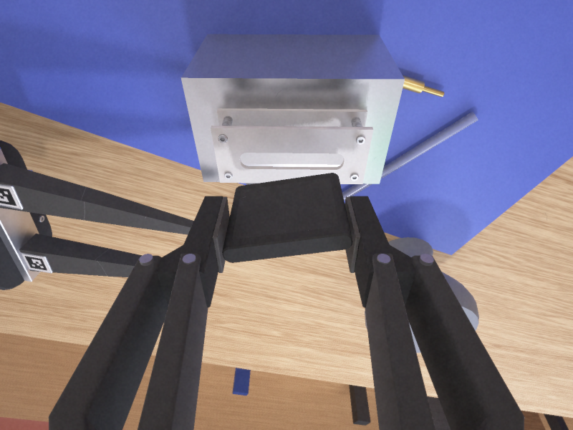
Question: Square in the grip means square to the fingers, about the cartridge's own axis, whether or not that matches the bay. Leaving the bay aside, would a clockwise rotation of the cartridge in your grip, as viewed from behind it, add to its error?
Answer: No
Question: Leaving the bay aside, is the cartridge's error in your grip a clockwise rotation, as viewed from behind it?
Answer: No
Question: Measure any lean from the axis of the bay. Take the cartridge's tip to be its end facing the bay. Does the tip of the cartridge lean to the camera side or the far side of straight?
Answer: It leans to the far side, by 5°.
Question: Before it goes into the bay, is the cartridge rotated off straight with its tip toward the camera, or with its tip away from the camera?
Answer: It's rotated with its tip away from the camera.
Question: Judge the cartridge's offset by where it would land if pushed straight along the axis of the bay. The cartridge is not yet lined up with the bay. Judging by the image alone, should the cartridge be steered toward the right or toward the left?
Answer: Toward the right
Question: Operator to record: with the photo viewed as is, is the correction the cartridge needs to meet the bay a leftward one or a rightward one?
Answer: Rightward
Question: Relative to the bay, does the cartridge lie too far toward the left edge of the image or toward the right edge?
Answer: It lies too far toward the left edge.
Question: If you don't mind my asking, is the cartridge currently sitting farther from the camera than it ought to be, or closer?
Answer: farther
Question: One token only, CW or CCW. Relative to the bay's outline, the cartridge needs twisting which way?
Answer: CW
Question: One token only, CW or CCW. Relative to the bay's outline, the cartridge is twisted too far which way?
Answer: CCW
